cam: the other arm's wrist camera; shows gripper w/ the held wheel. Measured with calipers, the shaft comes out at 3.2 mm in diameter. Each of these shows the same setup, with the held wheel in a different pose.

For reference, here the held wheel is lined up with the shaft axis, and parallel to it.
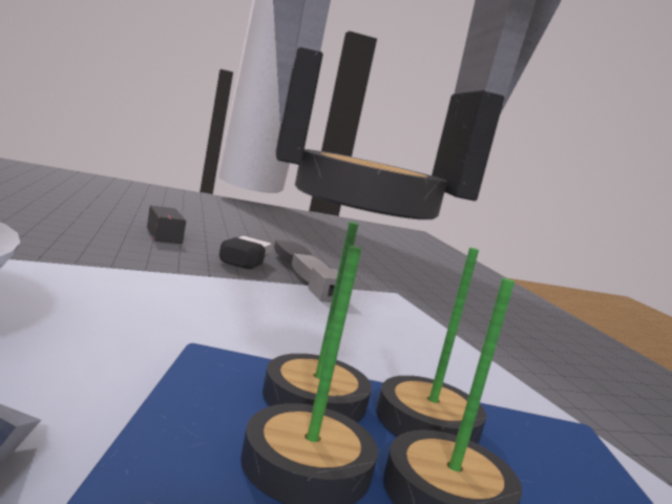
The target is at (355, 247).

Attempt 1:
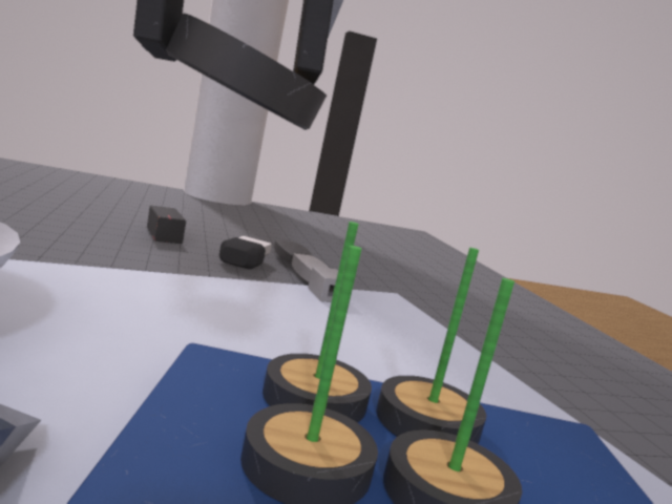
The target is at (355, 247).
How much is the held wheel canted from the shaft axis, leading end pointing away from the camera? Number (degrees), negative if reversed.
0
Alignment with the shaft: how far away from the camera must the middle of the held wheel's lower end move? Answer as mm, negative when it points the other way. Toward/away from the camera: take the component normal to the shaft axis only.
2.1
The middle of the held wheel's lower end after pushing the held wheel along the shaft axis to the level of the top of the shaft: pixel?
(217, 221)
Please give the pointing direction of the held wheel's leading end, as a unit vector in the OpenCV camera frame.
[-0.48, 0.86, 0.17]

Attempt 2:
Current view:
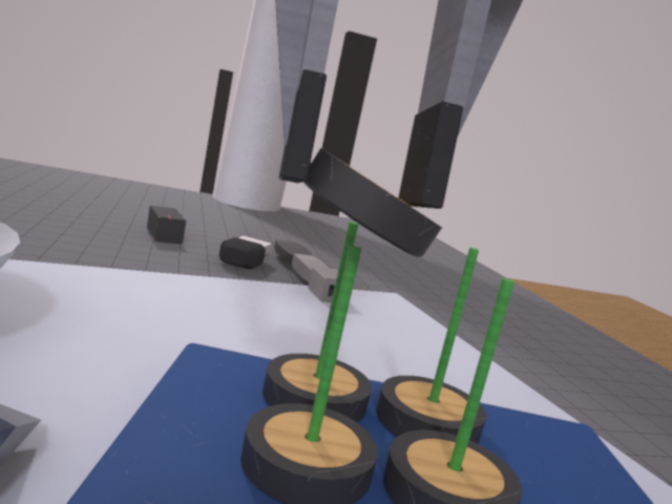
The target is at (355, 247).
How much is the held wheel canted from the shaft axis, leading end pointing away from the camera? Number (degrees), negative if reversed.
-4
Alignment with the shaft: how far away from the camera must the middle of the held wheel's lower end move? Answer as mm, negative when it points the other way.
-1.8
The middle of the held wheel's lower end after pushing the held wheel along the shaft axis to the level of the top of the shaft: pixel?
(354, 245)
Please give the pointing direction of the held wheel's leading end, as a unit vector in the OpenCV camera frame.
[-0.54, 0.83, 0.14]

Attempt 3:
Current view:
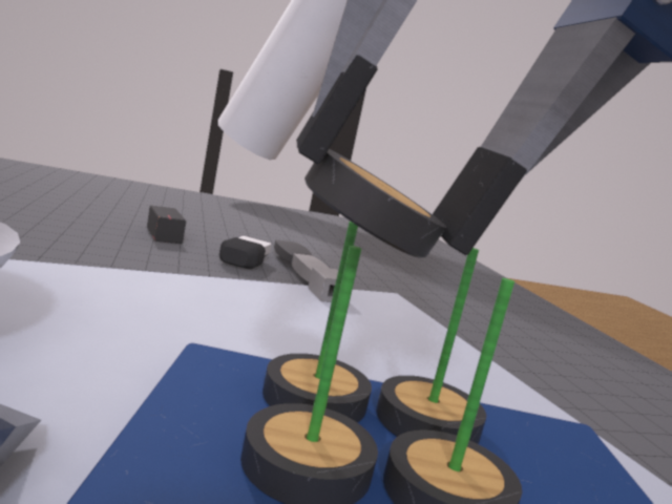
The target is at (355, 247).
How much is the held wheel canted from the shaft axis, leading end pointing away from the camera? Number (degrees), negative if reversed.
0
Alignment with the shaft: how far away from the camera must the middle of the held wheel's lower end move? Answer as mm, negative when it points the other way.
-0.9
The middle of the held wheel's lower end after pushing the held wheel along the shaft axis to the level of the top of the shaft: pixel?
(358, 247)
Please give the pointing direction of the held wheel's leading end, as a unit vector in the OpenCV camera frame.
[-0.53, 0.82, 0.20]
